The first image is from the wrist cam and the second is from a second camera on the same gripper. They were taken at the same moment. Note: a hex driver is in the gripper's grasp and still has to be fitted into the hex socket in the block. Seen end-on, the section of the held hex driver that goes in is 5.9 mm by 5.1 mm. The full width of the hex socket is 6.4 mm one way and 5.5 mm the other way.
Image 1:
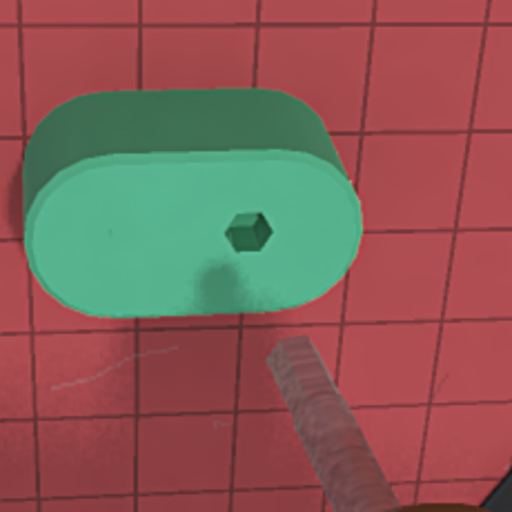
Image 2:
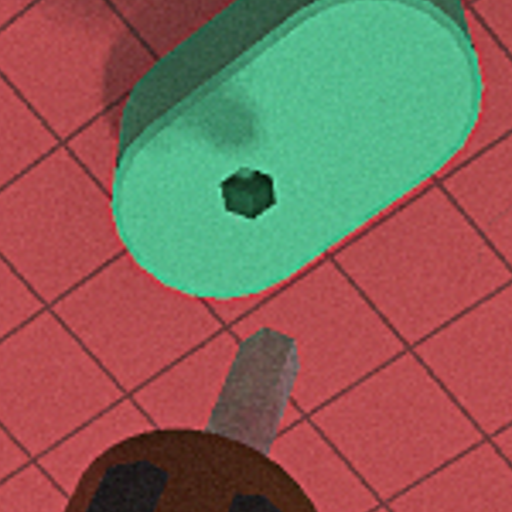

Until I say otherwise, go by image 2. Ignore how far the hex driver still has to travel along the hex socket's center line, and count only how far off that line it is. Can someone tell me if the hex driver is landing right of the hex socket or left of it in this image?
It's landing right of it.

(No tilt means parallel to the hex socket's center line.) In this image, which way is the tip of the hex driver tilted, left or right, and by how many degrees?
Right, 10.8 degrees

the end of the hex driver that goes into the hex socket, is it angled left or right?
right

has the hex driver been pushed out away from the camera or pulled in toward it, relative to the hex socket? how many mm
pushed out away from the camera, 2.1 mm

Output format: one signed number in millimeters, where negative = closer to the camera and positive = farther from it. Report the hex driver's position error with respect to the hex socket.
2.1
